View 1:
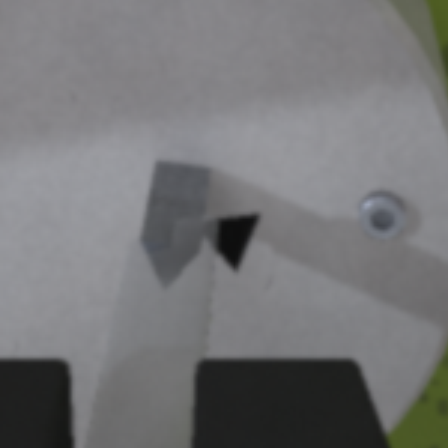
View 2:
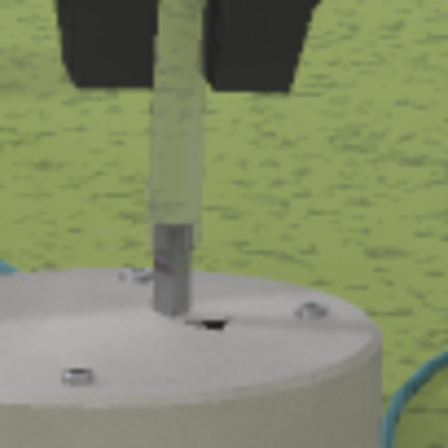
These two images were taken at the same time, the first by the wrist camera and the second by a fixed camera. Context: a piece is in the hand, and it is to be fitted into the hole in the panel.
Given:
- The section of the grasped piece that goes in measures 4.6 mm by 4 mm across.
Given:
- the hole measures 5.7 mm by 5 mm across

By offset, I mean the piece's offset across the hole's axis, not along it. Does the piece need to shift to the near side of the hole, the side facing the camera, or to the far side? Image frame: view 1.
far

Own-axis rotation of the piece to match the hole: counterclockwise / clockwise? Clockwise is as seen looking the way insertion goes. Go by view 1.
Counterclockwise

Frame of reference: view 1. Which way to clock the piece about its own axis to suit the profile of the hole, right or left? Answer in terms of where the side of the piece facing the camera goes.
Left

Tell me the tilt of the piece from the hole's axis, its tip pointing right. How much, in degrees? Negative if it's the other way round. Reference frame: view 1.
-2

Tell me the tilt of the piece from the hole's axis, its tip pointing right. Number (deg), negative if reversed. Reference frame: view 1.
-2

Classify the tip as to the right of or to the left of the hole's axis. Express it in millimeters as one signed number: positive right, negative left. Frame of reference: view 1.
-4.8

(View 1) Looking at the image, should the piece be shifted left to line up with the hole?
No
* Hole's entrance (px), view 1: (229, 236)
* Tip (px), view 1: (181, 177)
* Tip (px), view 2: (171, 313)
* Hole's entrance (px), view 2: (210, 324)
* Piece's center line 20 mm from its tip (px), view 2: (176, 153)
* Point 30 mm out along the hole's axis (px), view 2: (212, 80)
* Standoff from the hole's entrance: 0.2 mm
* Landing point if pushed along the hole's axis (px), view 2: (171, 315)
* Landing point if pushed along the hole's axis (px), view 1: (181, 175)

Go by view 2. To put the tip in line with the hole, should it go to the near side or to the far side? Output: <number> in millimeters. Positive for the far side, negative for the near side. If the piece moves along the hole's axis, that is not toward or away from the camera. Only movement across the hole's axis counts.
-4.8

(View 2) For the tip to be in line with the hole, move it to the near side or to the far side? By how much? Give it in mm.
Near side, 4.8 mm

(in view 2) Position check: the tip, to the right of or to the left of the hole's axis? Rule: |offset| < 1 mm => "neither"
Left
